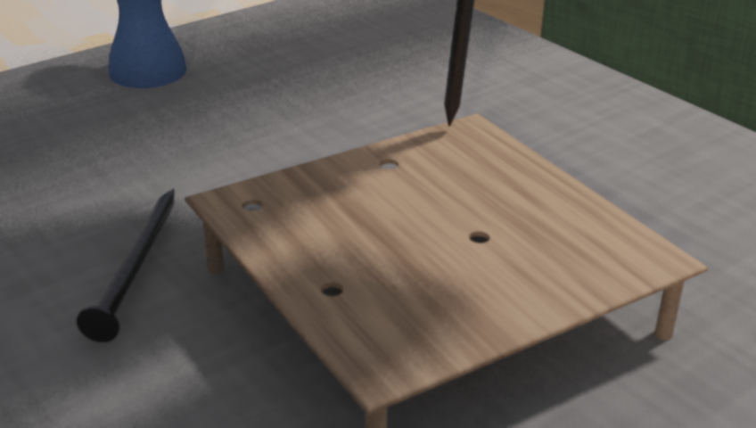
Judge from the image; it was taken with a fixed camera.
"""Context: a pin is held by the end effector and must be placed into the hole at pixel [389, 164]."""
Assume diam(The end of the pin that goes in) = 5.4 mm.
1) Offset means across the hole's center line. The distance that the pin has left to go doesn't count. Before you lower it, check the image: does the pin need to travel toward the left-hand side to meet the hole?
Yes

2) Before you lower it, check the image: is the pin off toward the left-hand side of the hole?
No

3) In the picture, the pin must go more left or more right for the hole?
More left

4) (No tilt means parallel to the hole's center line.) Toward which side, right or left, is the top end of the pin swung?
right

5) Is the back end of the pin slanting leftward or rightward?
It slants rightward.

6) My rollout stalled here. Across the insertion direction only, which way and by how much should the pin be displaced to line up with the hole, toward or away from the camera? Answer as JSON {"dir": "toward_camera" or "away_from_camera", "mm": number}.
{"dir": "toward_camera", "mm": 23}

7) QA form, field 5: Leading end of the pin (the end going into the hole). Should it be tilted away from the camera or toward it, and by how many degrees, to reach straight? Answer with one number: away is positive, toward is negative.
-3°
